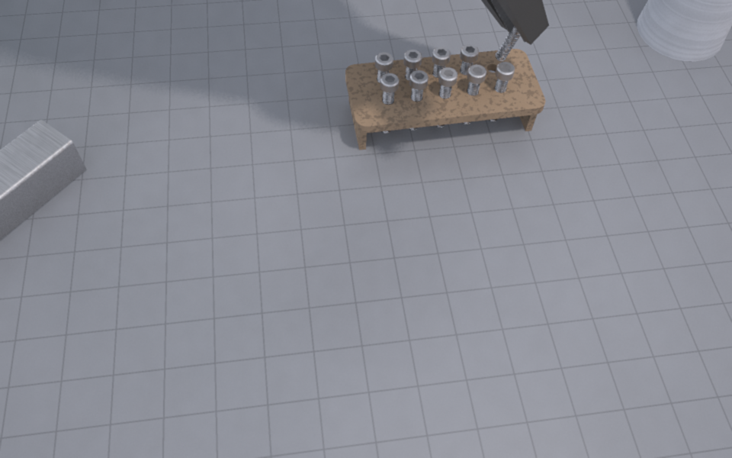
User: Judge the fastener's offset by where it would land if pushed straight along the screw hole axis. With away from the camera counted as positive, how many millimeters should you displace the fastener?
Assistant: -6 mm

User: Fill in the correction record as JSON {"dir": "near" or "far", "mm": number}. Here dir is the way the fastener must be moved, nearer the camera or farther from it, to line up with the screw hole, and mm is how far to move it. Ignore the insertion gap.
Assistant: {"dir": "near", "mm": 6}

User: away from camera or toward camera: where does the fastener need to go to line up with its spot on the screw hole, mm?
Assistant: toward camera, 6 mm

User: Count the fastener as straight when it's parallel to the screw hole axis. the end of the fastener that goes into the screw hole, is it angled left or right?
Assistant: left

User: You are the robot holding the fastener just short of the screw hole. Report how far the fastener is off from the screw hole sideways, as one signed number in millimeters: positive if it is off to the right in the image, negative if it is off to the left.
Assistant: +2 mm

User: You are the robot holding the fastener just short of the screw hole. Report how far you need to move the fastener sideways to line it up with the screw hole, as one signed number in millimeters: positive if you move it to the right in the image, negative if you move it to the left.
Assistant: -2 mm

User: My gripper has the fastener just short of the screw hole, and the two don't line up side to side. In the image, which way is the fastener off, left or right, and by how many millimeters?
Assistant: Right, 2 mm

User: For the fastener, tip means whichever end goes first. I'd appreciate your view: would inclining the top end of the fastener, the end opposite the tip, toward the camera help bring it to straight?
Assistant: No

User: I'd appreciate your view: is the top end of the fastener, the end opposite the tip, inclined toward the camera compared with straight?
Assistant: Yes
